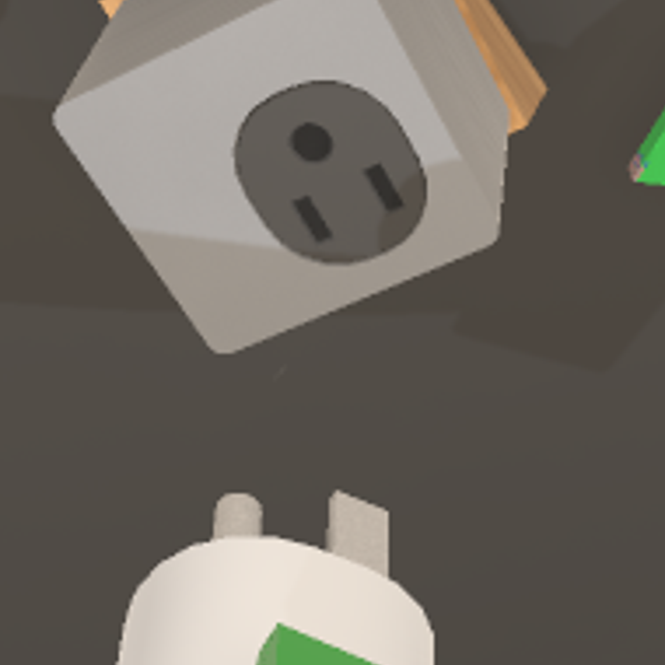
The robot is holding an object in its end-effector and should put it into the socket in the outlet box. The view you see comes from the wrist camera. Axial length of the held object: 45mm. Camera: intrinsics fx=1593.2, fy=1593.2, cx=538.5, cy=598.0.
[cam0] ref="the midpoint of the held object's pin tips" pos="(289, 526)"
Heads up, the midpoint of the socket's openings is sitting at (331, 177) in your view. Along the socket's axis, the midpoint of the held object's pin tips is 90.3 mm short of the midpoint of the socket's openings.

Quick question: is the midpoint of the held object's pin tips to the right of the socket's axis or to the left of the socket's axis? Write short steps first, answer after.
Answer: Tip at (289, 526), socket at (331, 177)
Gap along the axis ≈ 90.3 mm
Pushed straight in, it lands at (377, 155)
Its miss has a component of 39.4 px to the right
Scale that way ≈ 6.71 px/mm
Offset = 39.4 / 6.71 = 5.9 mm
=> right
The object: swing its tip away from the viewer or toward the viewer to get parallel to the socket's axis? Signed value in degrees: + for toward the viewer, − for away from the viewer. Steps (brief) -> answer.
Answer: If it were straight, the object would be seen about 40° from end-on
It's seen about 41° from end-on
Its back end leans 41 - 40 = 1° away from the viewer, so its tip points toward the viewer
=> -1
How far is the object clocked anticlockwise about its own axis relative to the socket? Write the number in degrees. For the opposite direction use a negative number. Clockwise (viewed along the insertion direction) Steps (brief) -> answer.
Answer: Across its tip, its midline runs from (219, 499) to (358, 553)
Matched to the socket, that would run from (248, 474) to (328, 576)
So it's rolled about 34° anticlockwise
=> 34
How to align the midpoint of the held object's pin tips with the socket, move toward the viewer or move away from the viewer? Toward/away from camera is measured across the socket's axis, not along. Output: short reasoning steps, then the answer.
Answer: Tip at (289, 526), socket at (331, 177)
Gap along the axis ≈ 90.3 mm
Pushed straight in, it lands at (377, 155)
Its miss has a component of 34.3 px toward the viewer
Scale that way ≈ 6.04 px/mm
Offset = 34.3 / 6.04 = 5.7 mm
=> away
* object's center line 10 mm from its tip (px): (285, 589)
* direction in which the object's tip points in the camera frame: [-0.07, -0.68, 0.73]
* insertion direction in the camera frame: [0.03, -0.65, 0.76]
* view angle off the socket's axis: 27°
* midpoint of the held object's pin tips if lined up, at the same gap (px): (226, 551)
